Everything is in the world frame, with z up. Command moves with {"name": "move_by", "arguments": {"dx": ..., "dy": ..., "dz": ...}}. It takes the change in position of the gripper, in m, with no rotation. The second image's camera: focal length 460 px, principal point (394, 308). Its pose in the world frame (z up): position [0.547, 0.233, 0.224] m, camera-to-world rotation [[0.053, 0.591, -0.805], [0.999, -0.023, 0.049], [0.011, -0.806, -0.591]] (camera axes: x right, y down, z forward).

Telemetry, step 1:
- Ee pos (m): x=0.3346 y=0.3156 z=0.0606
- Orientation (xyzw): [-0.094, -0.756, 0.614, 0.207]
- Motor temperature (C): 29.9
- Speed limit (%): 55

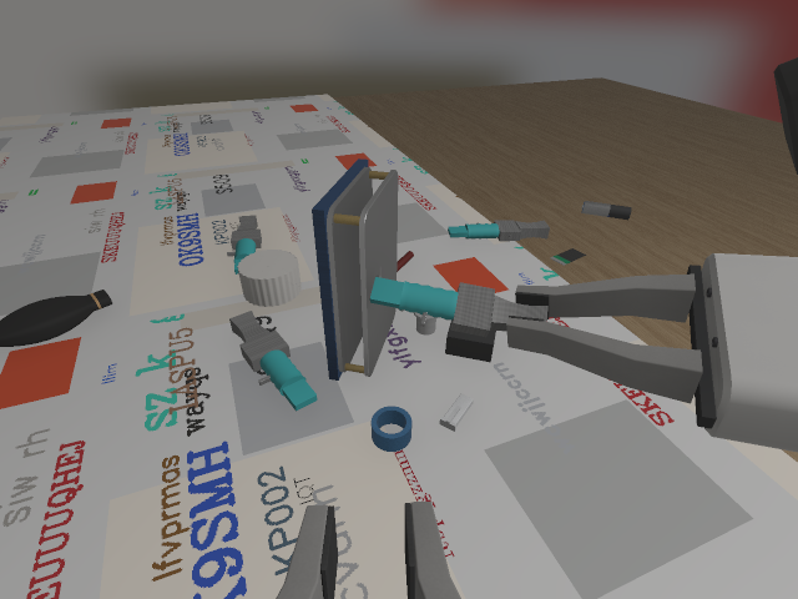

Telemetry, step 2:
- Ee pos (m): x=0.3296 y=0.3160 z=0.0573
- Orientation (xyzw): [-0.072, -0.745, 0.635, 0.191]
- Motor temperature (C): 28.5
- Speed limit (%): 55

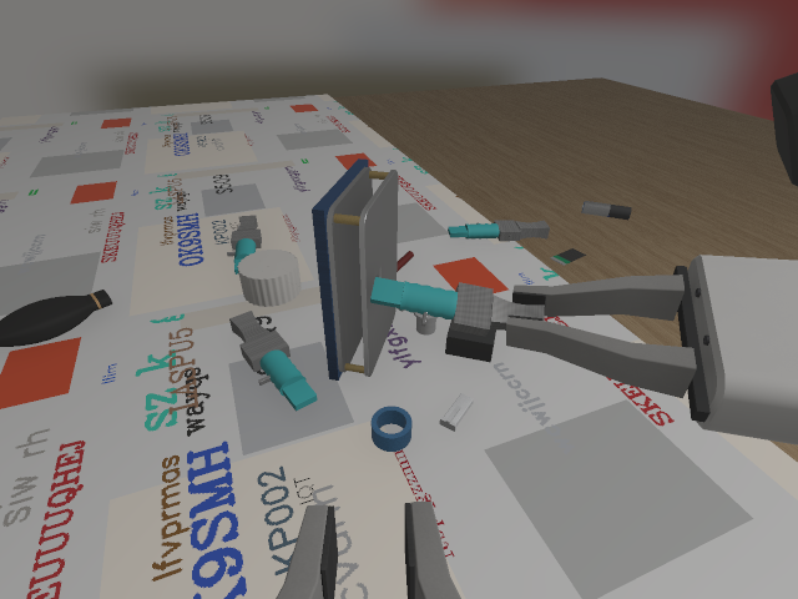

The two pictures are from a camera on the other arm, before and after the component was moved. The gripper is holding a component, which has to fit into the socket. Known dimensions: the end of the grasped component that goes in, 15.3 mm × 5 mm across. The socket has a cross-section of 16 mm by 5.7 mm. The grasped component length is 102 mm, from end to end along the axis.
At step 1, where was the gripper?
x=0.3346 y=0.3156 z=0.0606
